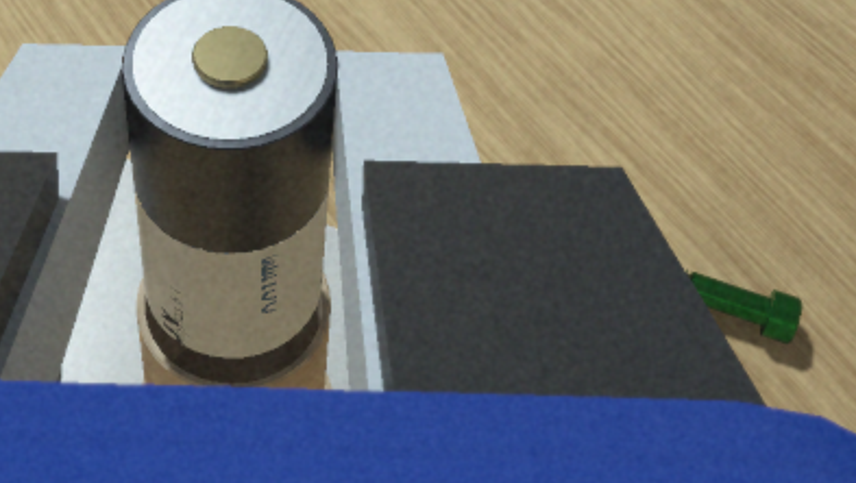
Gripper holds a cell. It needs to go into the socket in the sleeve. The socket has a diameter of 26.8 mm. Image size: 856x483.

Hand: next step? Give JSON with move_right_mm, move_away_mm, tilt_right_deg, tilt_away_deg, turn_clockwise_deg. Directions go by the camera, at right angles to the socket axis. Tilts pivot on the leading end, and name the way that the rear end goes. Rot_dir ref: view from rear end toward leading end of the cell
{"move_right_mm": 0.0, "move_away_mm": 0.2, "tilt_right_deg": 0, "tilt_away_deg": 0, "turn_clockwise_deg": 0}
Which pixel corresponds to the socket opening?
[233, 300]
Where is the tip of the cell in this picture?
[233, 277]
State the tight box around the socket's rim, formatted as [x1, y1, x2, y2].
[144, 224, 322, 383]
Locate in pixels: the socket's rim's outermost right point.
[322, 298]
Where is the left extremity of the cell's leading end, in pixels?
[144, 279]
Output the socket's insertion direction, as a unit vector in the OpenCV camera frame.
[0.00, 0.69, 0.72]
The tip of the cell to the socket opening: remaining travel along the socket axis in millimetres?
7.0 mm
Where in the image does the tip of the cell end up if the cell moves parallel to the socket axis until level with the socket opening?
[233, 301]
